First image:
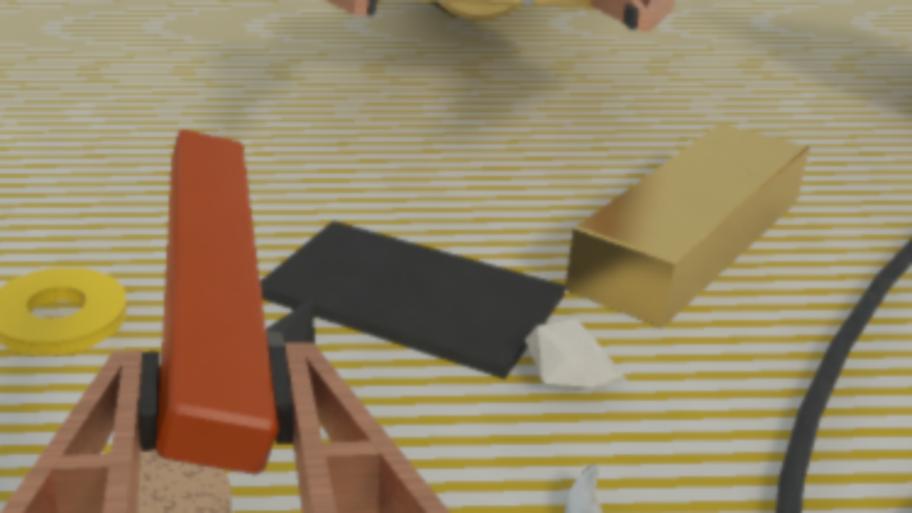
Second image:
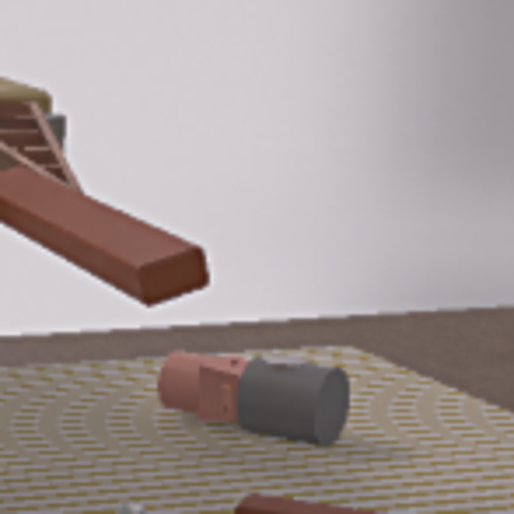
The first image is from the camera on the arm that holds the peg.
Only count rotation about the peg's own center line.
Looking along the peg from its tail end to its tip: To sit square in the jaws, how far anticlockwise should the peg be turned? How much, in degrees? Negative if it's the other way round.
15
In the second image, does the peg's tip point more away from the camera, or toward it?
toward
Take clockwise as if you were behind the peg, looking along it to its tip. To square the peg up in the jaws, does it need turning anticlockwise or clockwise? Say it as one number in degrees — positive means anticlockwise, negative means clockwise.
15
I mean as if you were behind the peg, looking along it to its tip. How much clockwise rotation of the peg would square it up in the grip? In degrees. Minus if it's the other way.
-15
